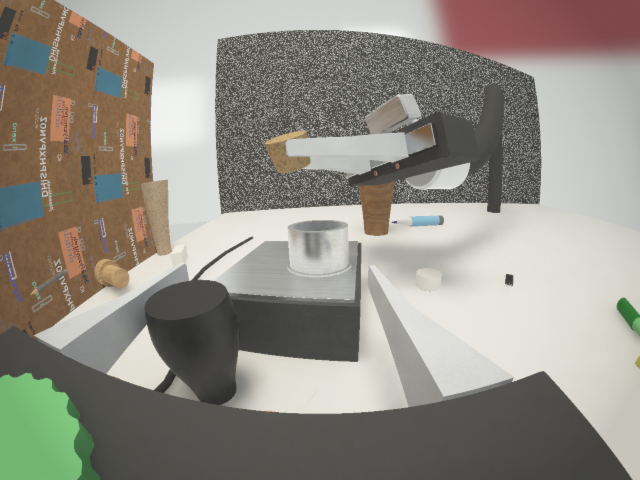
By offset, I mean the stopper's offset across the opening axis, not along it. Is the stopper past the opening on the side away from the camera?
Yes

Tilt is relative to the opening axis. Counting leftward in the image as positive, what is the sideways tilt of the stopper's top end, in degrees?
12°

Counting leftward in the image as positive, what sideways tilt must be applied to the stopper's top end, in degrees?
-12°

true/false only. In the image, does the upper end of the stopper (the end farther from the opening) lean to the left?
true

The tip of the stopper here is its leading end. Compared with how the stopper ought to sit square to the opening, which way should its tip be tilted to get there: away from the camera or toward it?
Toward it

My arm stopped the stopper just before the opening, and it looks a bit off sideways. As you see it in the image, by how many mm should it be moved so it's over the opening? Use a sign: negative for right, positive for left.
-15 mm

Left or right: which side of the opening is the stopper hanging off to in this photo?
left

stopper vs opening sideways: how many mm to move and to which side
15 mm, right
